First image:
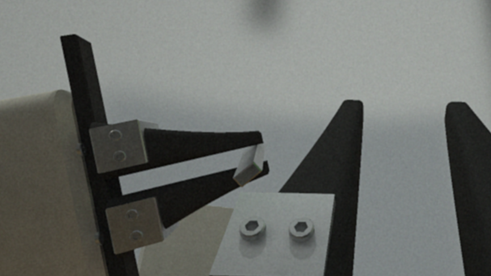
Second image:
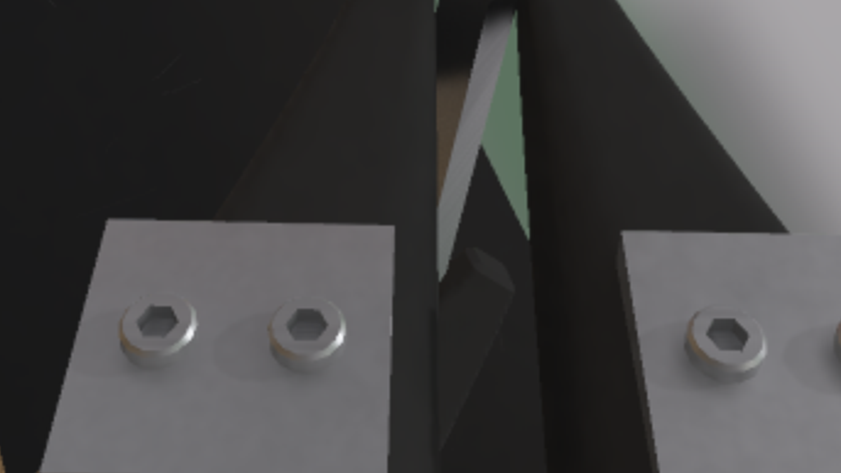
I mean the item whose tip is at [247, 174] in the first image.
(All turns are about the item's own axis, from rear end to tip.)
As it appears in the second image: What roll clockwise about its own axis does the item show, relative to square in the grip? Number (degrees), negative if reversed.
27
